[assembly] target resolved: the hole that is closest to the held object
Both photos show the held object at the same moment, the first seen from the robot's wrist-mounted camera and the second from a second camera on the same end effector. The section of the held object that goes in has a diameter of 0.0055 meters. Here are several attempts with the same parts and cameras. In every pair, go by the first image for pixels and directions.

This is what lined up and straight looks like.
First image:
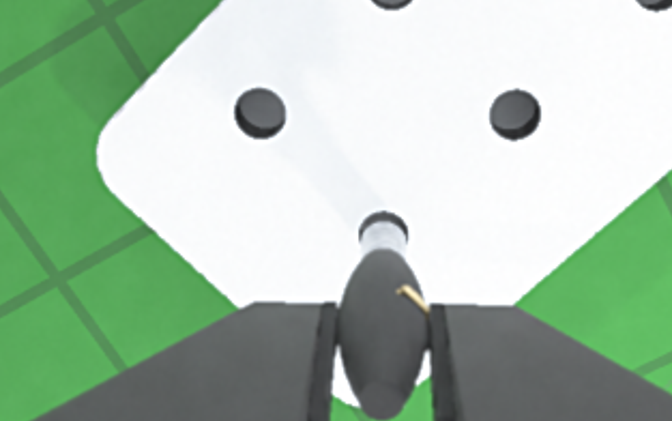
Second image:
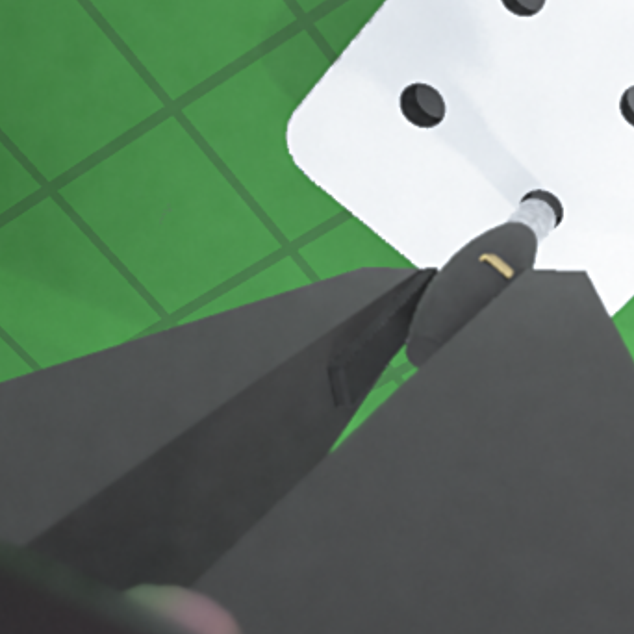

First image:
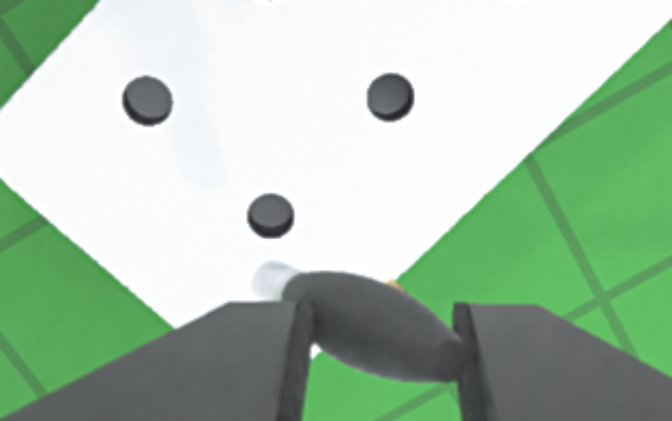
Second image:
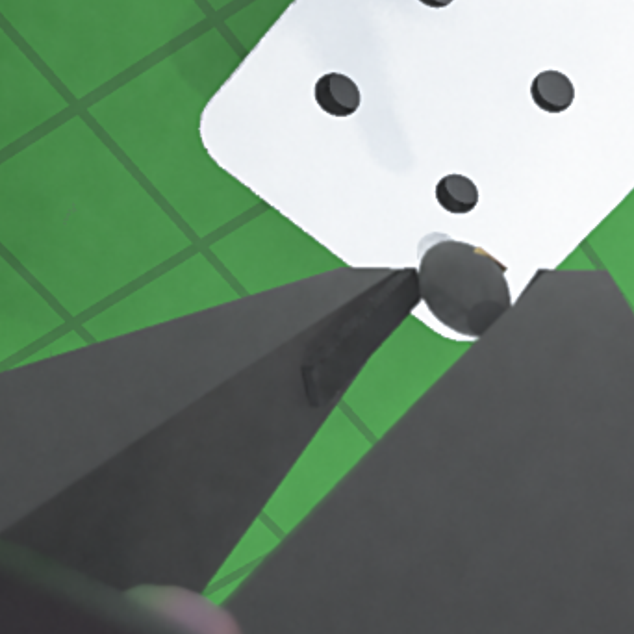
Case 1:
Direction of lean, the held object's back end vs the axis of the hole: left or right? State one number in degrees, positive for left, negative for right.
-22.0

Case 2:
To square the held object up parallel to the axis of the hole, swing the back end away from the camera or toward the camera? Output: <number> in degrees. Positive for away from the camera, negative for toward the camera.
8.4

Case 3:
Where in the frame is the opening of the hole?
(270, 216)

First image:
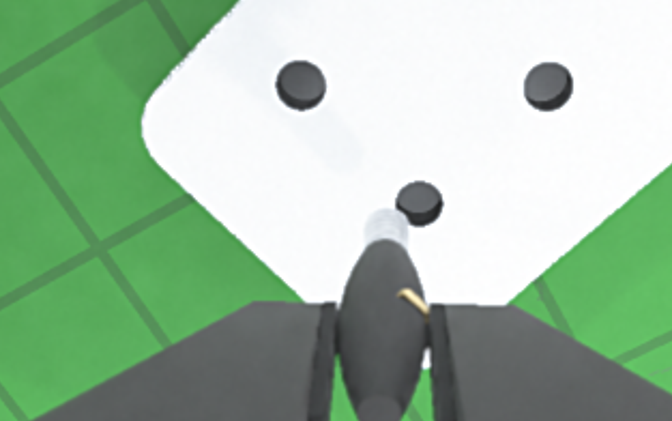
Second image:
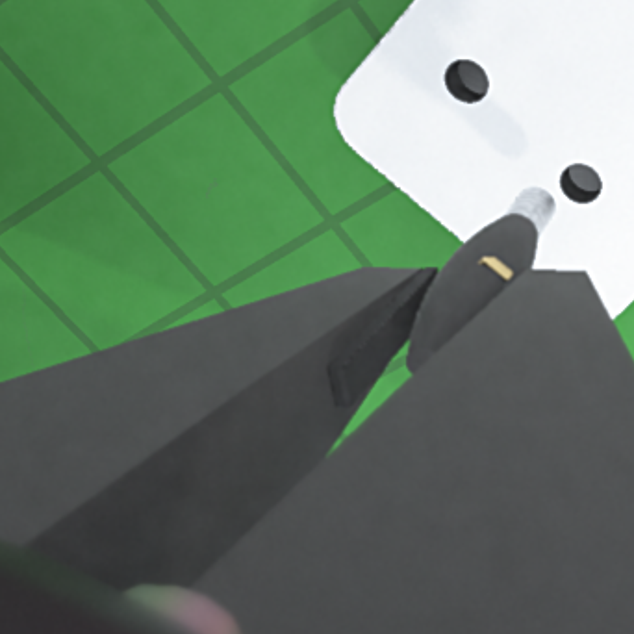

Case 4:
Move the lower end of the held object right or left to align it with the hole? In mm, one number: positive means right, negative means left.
4.1

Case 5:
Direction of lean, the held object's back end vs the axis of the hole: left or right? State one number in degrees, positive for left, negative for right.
0.9

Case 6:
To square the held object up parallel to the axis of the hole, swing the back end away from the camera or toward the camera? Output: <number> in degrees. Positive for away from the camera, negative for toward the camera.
-3.8

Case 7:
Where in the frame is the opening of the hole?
(419, 204)

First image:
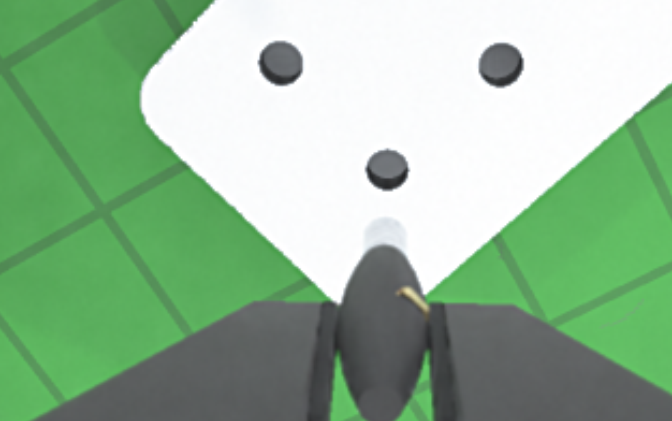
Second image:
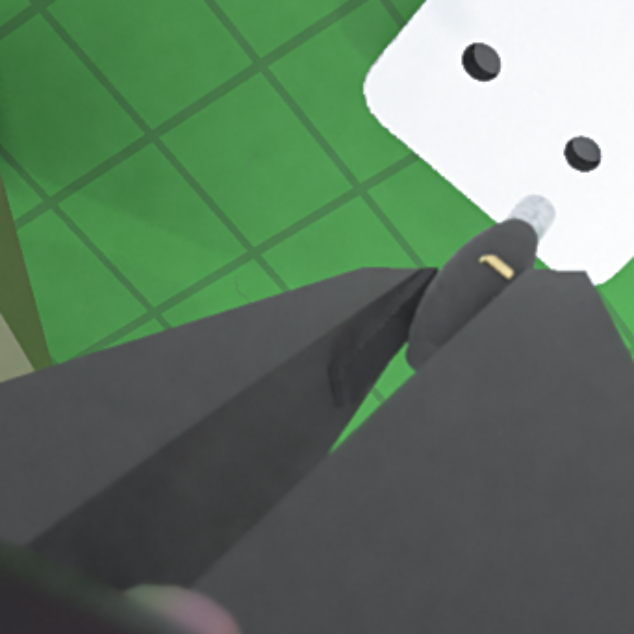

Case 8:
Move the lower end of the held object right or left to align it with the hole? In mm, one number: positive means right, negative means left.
0.0

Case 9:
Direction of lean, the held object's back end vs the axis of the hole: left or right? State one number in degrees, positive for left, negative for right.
-0.1

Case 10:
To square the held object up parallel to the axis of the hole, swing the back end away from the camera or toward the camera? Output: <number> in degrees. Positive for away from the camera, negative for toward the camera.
0.0

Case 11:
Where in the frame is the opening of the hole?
(387, 170)

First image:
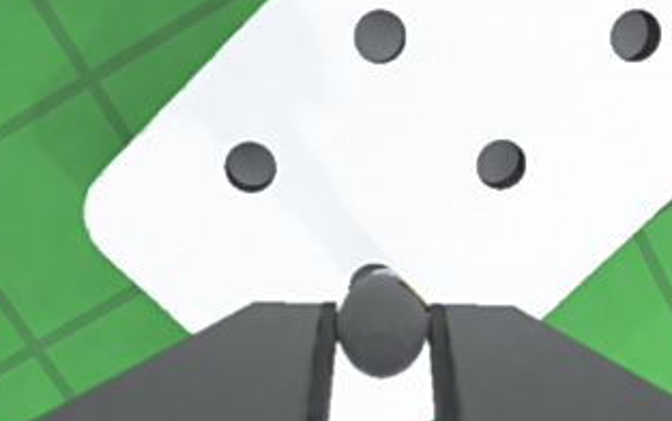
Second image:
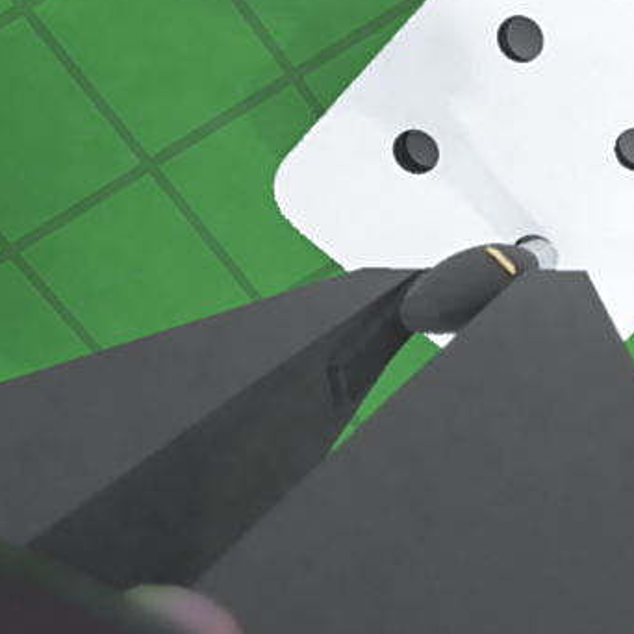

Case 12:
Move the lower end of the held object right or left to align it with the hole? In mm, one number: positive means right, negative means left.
-1.2

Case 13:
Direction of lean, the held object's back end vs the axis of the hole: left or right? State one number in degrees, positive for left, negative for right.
2.5

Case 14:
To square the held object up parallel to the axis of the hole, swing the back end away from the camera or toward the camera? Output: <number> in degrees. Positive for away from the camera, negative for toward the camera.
8.6

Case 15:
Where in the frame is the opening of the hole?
(373, 287)

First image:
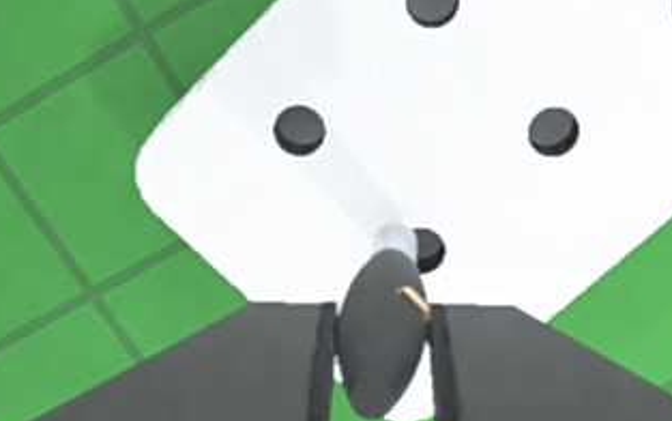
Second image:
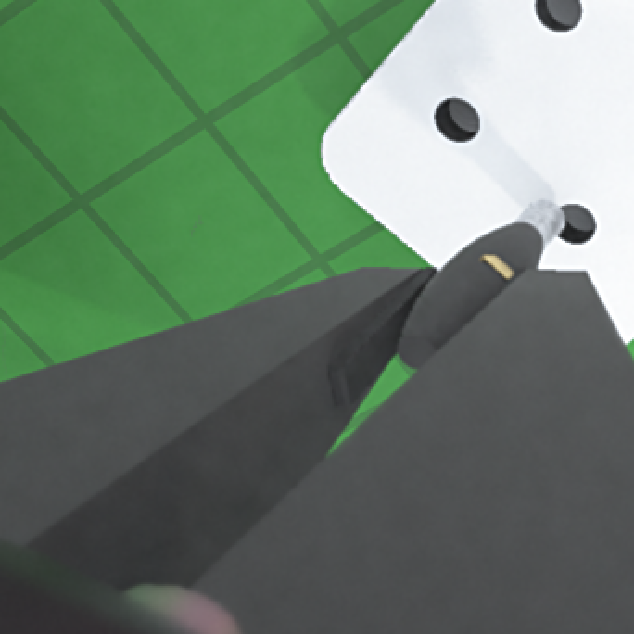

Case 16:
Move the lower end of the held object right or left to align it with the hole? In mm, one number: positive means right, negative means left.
3.1

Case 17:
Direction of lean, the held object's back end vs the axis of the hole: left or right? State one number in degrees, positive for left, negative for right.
3.0

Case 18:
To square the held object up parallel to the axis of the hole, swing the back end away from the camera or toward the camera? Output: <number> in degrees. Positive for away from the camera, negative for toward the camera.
0.4

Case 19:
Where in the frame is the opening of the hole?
(420, 251)
